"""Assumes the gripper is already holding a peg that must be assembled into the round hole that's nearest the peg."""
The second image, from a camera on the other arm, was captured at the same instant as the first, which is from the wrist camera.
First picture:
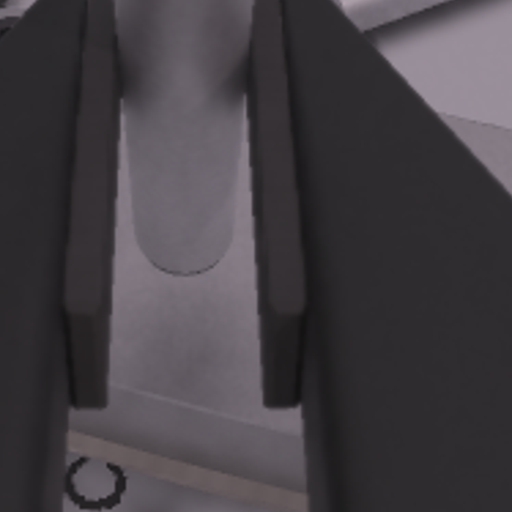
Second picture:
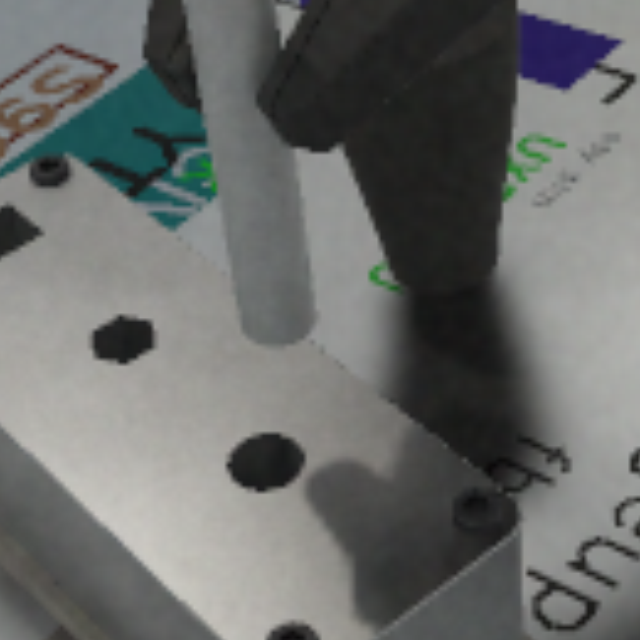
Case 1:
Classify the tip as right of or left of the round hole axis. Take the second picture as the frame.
Right
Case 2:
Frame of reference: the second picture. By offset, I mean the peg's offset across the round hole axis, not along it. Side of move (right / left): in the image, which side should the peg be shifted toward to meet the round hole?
Left
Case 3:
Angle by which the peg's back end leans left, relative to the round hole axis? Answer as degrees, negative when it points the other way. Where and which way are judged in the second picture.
0
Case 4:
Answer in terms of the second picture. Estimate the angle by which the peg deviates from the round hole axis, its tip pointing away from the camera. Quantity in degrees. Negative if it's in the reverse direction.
0
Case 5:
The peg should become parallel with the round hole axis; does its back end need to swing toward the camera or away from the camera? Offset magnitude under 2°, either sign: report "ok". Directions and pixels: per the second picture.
ok
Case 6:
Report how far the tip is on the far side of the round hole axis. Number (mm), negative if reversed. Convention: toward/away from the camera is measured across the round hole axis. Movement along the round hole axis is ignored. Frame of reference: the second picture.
5.0
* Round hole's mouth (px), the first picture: (184, 232)
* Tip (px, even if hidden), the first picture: (184, 227)
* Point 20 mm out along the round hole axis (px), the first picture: (183, 163)
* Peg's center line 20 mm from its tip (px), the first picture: (183, 145)
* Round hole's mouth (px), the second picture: (266, 461)
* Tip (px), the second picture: (279, 322)
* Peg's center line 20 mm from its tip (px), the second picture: (260, 200)
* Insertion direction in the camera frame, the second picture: [0.08, 0.69, 0.72]
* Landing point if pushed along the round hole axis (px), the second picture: (294, 429)
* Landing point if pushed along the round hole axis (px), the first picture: (184, 289)
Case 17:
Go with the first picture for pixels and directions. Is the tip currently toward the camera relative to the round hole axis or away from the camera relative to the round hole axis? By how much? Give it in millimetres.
6.7 mm toward
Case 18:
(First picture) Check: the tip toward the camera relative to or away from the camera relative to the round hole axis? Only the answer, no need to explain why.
Toward
